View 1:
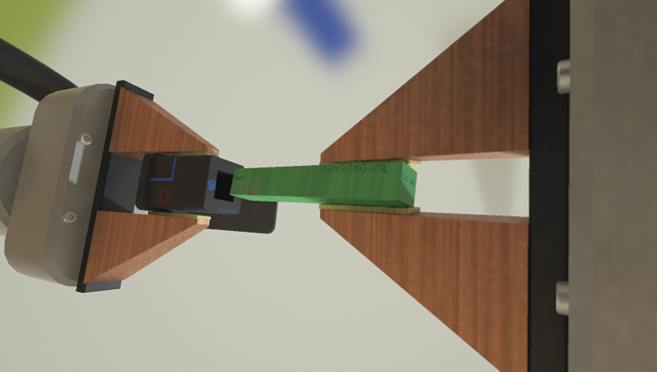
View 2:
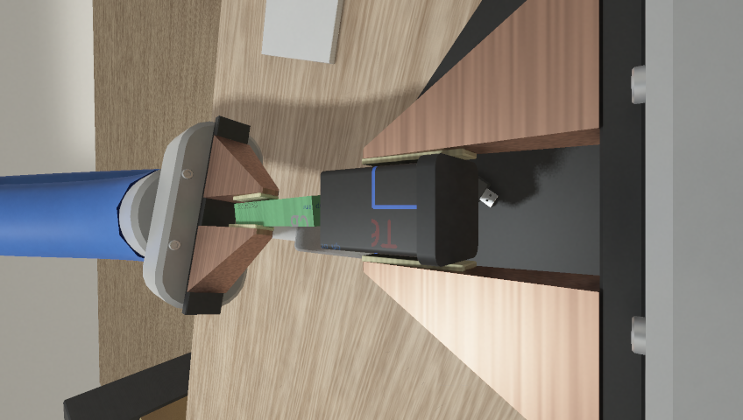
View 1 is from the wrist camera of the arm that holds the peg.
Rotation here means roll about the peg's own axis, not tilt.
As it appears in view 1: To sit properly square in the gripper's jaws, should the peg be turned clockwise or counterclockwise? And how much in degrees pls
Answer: 14° counterclockwise

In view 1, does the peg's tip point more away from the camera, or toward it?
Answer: away

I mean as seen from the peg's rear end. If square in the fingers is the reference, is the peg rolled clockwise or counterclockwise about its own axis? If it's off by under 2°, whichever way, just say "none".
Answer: clockwise
